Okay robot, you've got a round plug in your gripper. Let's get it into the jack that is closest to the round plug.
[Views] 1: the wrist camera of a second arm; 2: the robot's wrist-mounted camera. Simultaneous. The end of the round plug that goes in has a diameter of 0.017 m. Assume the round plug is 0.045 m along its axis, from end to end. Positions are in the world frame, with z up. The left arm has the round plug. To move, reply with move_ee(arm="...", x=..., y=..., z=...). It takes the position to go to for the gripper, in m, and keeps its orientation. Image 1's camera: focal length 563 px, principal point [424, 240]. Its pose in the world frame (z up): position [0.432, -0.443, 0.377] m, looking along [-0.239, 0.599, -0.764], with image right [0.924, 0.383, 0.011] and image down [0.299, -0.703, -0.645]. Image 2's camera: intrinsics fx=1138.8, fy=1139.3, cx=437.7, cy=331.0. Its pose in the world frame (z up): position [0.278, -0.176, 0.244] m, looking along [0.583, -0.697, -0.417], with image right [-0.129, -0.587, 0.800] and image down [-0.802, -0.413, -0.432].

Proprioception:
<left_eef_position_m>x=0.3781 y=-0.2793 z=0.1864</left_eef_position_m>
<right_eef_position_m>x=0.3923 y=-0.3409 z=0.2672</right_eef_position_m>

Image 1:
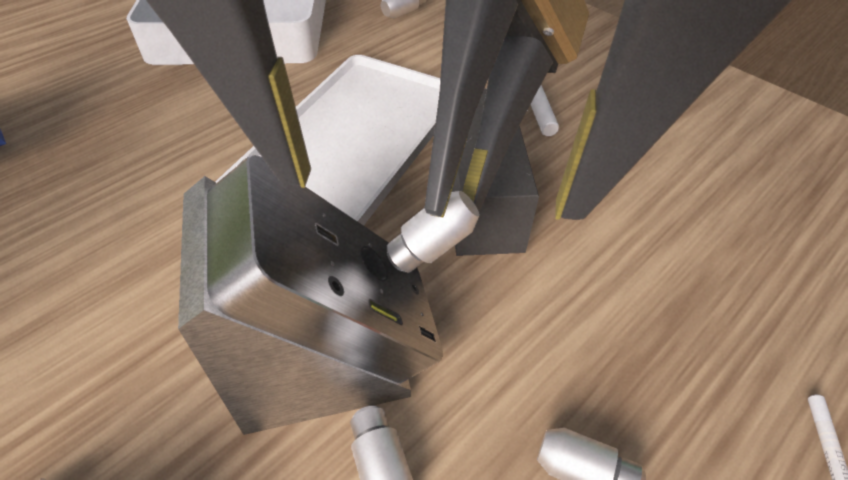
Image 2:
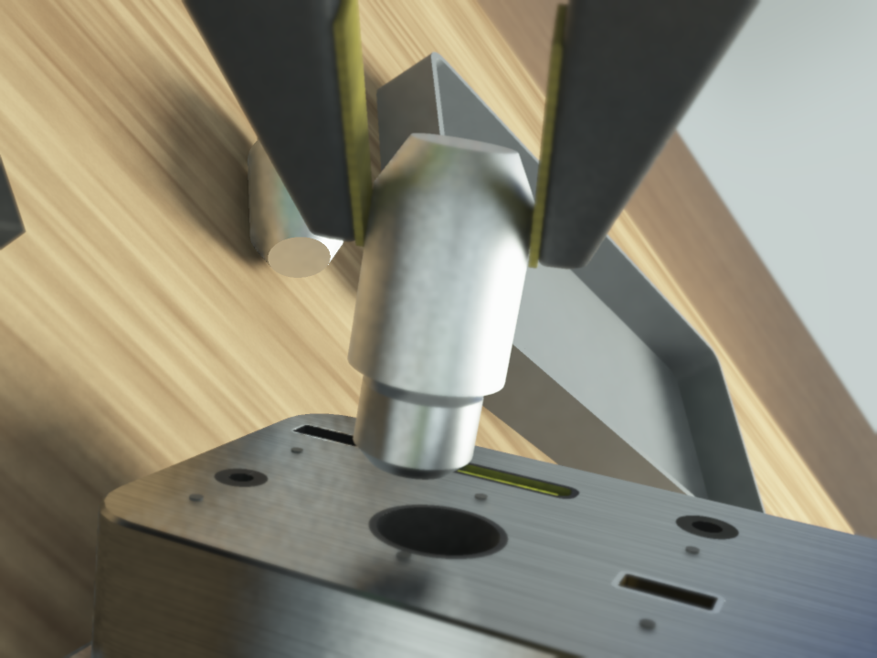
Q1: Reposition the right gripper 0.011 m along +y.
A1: move_ee(arm="right", x=0.3923, y=-0.3299, z=0.2672)
